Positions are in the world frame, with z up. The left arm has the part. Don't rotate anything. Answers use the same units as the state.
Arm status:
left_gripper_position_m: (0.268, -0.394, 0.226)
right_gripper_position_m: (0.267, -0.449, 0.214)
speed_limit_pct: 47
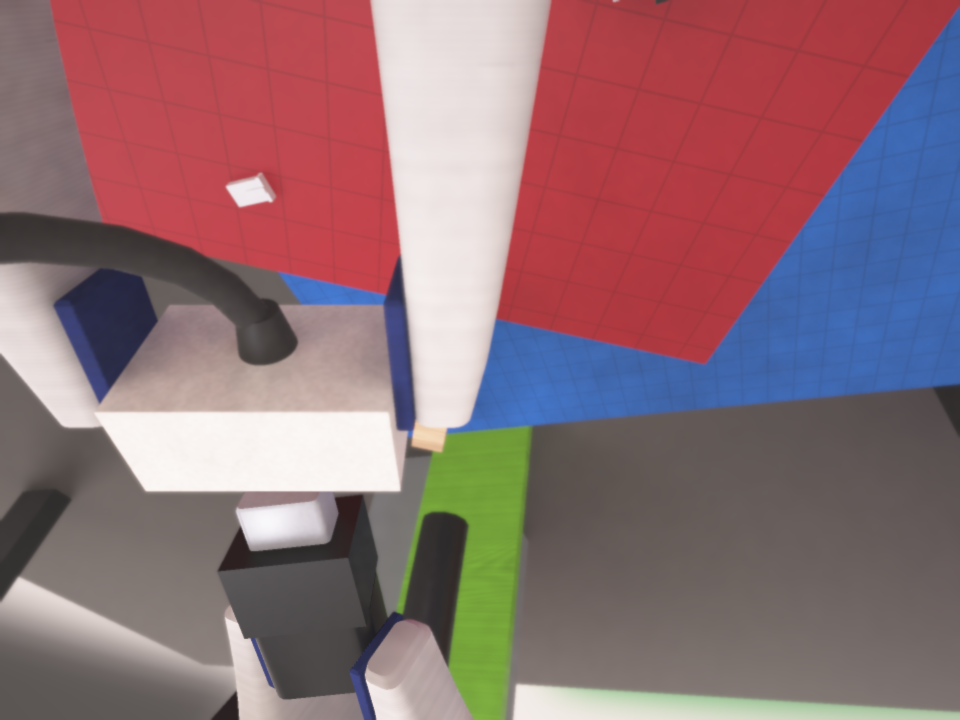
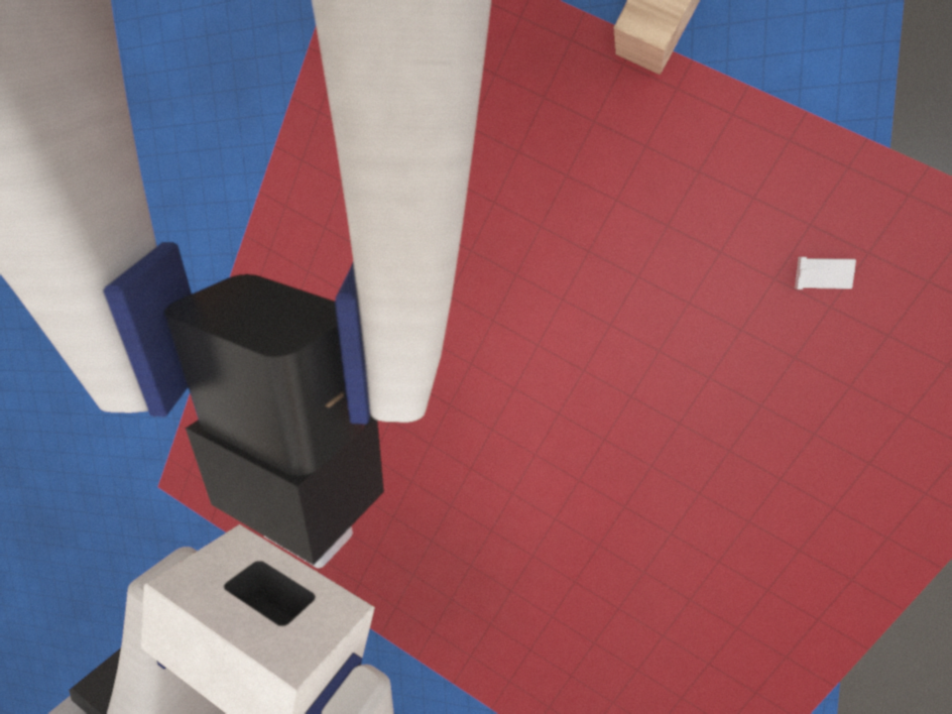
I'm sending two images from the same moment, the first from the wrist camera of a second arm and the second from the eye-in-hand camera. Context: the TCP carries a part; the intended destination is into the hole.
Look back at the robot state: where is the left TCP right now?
(0.268, -0.394, 0.226)

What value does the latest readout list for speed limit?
47%

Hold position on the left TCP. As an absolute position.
(0.268, -0.394, 0.226)
